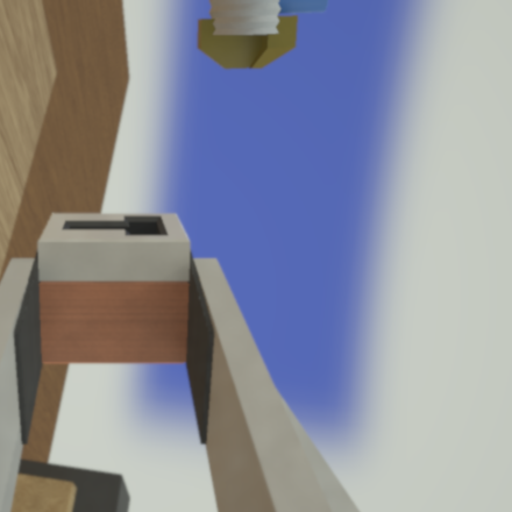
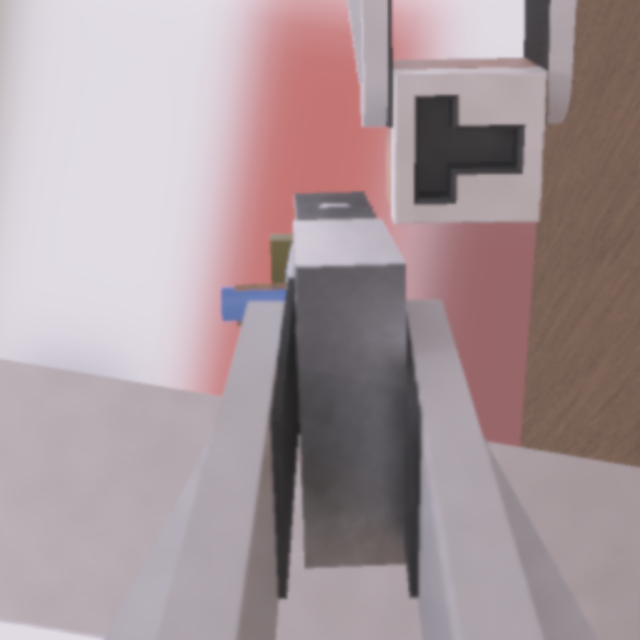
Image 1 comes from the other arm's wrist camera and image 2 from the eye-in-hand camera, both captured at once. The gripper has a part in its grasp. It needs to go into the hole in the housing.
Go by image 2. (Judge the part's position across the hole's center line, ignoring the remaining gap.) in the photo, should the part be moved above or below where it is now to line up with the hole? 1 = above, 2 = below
1
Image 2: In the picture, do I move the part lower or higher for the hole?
Move it higher in the picture.
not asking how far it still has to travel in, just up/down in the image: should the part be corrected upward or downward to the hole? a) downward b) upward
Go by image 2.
b
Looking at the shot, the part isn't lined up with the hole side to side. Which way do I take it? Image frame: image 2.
Right
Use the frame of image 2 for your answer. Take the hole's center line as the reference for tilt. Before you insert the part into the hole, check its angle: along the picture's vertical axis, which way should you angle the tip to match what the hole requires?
Up
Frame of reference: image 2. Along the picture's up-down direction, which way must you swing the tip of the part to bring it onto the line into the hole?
Upward
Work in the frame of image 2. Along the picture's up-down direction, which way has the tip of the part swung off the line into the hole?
Downward
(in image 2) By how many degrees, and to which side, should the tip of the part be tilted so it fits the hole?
2° to the right
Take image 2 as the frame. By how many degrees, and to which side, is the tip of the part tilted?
2° to the left
